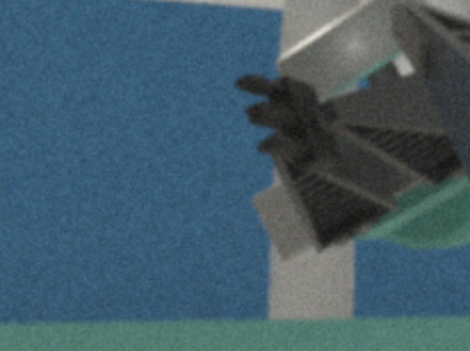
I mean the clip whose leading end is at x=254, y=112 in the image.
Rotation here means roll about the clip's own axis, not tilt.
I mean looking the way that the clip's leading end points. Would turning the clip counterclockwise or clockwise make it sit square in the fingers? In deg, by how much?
Clockwise, 7°
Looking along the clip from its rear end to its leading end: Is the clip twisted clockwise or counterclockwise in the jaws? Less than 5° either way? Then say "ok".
Counterclockwise
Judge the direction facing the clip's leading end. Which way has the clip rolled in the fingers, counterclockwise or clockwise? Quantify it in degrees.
Clockwise, 7°
